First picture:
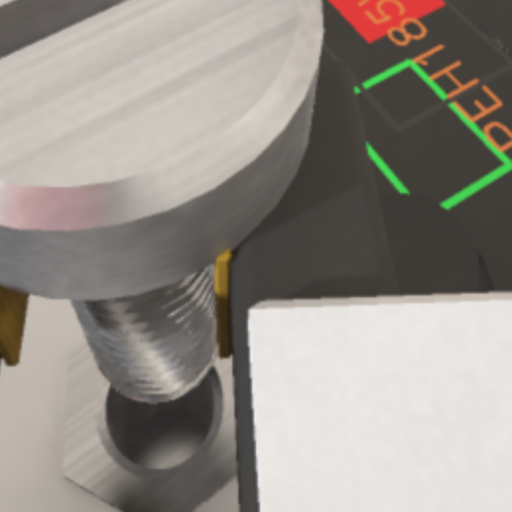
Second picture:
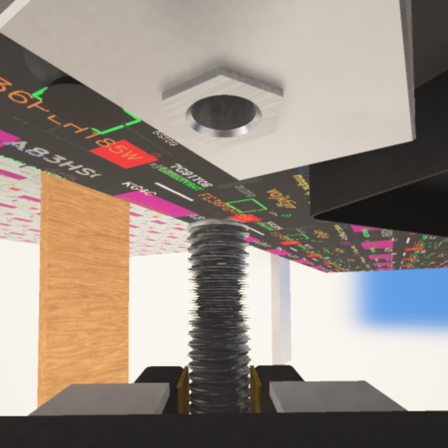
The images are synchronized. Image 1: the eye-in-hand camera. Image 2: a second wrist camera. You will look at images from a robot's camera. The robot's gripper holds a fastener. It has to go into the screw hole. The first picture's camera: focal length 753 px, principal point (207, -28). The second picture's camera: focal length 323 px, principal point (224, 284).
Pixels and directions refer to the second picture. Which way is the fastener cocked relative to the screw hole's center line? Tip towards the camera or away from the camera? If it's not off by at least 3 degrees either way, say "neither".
neither

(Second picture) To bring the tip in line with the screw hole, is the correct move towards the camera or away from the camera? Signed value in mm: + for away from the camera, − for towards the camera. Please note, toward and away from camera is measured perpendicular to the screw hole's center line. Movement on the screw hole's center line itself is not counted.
-0.6

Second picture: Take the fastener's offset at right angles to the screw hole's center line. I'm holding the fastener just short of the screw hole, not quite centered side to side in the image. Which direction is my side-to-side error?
Leftward.
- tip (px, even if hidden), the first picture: (156, 334)
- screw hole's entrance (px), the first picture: (159, 402)
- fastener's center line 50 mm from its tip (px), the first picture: (122, 168)
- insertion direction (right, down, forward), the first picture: [0.02, 0.70, 0.72]
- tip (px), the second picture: (218, 225)
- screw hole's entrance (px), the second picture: (223, 118)
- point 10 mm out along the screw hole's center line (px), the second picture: (224, 149)
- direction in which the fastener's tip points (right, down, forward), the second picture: [-0.01, -1.00, 0.04]
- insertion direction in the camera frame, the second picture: [-0.01, -1.00, 0.04]
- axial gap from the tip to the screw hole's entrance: 33.7 mm
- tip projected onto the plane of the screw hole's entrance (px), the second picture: (217, 119)
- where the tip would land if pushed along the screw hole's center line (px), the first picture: (169, 397)
